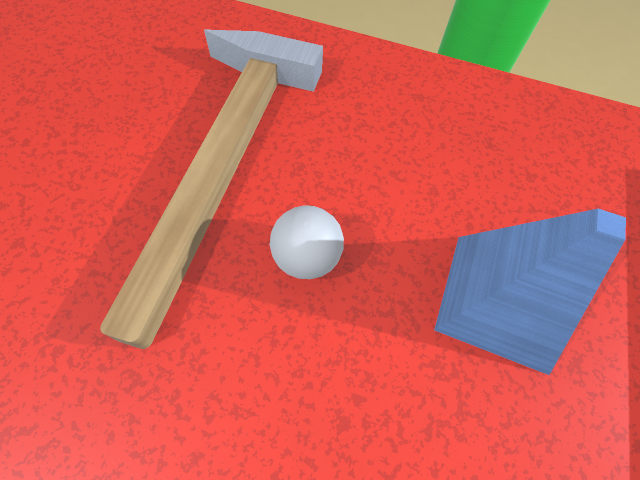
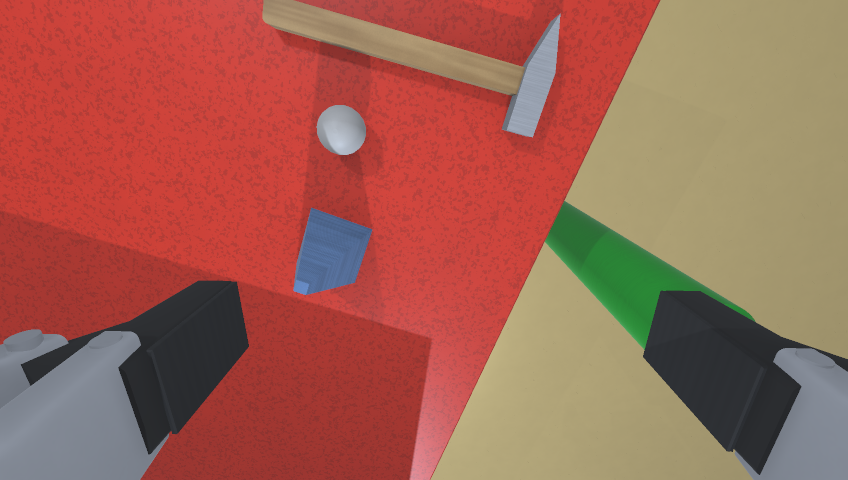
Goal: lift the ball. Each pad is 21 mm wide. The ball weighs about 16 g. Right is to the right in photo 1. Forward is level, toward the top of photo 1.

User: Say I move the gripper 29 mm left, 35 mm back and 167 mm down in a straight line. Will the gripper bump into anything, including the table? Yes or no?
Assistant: No
